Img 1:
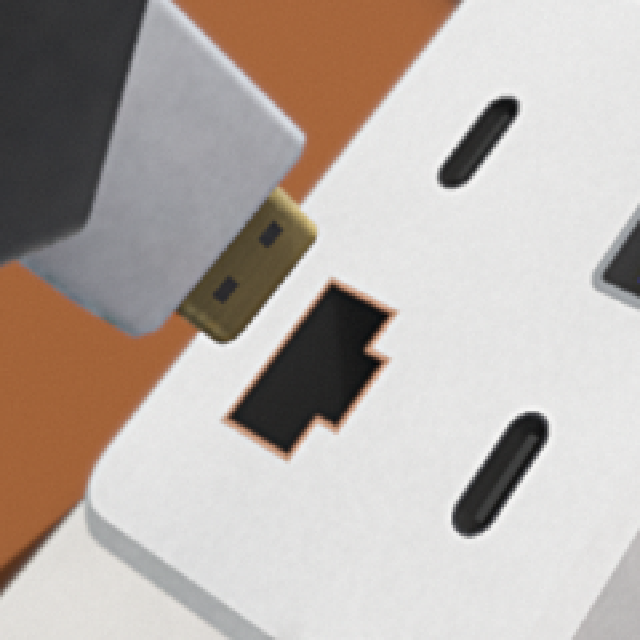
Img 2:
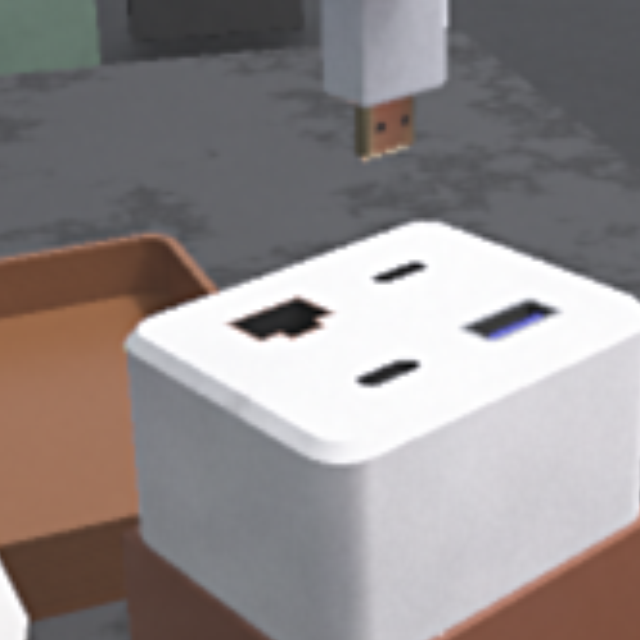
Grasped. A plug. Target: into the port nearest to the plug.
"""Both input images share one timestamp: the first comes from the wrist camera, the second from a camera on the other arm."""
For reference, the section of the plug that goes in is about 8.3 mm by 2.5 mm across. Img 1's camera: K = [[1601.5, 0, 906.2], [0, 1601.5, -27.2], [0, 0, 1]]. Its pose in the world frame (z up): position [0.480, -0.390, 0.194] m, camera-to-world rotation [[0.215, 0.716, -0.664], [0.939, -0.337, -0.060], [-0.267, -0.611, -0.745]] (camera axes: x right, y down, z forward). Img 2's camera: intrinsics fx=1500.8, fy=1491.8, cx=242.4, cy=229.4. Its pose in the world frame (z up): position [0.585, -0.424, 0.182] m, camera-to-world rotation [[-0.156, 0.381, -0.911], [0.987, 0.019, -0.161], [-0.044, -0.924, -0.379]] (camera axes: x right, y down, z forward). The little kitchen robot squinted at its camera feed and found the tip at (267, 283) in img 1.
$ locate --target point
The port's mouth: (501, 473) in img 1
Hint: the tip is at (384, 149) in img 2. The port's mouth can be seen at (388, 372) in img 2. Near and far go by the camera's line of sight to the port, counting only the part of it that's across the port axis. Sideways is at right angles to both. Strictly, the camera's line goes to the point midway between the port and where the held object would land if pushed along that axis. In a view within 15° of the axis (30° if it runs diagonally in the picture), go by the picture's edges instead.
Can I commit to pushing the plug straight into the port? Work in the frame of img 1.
Yes. It's lined up and straight, so push it straight in.

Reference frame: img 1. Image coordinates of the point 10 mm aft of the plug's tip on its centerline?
(160, 191)

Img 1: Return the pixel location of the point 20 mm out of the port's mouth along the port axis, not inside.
(350, 347)

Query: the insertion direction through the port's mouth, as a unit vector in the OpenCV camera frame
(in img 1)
[0.27, 0.61, 0.75]

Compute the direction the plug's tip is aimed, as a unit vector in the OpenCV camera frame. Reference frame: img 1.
[0.26, 0.62, 0.74]

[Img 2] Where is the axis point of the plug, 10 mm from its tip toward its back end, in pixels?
(384, 64)

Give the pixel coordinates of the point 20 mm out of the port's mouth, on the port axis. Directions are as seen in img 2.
(387, 218)

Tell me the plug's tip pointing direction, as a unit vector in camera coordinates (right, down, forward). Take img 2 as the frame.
[0.04, 0.93, 0.37]

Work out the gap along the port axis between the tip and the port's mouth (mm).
28 mm

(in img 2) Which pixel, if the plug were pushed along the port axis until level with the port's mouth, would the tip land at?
(386, 372)

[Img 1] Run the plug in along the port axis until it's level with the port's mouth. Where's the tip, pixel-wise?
(497, 473)

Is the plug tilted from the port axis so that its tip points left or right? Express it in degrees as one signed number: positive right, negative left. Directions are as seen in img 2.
0
